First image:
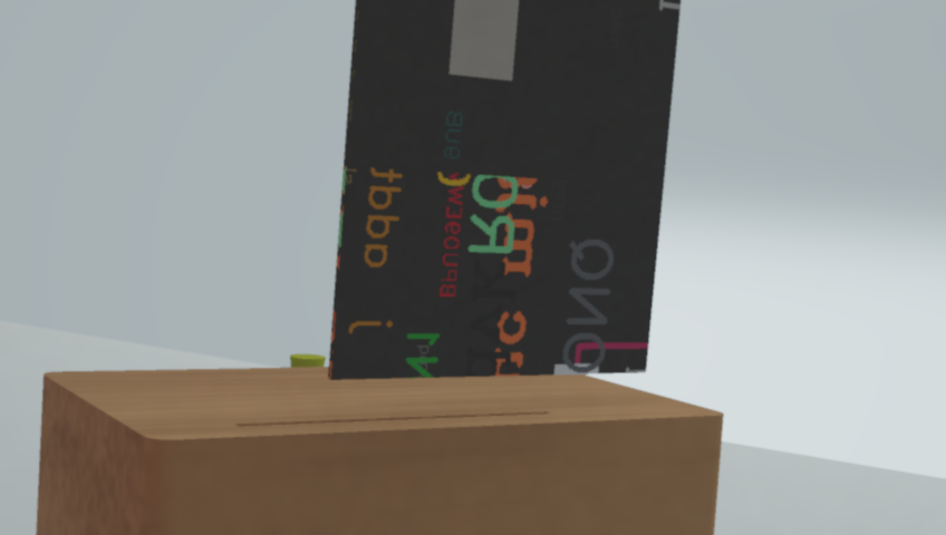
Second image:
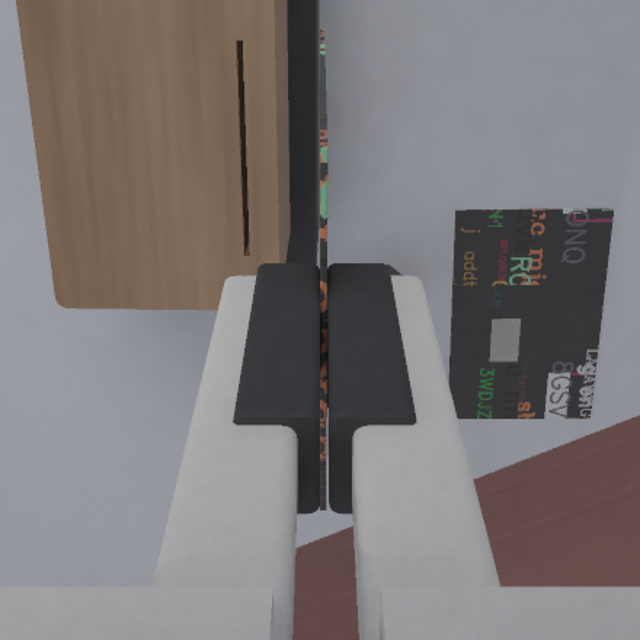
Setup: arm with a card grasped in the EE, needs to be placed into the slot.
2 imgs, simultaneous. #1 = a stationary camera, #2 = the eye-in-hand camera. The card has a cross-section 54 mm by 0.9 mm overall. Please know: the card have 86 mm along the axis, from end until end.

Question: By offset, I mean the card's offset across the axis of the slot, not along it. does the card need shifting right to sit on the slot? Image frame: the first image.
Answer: no
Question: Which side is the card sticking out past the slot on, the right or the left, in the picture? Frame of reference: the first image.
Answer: right
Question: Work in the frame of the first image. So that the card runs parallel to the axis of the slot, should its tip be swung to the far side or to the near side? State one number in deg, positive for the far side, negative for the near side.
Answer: -1
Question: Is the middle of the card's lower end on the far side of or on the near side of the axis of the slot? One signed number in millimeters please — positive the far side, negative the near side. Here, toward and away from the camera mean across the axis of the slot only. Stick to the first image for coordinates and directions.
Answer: -14
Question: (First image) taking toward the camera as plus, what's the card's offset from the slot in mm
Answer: +14 mm
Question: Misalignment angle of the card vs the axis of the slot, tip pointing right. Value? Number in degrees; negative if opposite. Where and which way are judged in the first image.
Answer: -1
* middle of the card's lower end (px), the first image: [497, 375]
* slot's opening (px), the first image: [402, 418]
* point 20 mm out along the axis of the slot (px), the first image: [410, 290]
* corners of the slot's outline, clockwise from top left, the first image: [242, 423], [539, 412], [544, 413], [245, 425]
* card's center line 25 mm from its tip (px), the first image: [512, 204]
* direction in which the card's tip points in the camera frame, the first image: [-0.08, 0.99, 0.09]
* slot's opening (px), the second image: [243, 153]
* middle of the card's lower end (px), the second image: [322, 148]
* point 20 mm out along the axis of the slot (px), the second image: [233, 181]
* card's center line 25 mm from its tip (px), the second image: [322, 185]
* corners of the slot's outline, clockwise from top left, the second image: [236, 45], [242, 45], [249, 252], [244, 252]
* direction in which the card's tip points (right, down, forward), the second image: [0.00, -0.36, 0.93]
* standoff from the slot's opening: 10 mm
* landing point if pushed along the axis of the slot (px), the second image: [323, 135]
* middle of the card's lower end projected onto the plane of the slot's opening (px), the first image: [493, 441]
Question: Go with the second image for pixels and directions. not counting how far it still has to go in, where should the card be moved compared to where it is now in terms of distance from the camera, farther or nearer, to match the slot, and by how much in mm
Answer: farther, 9 mm
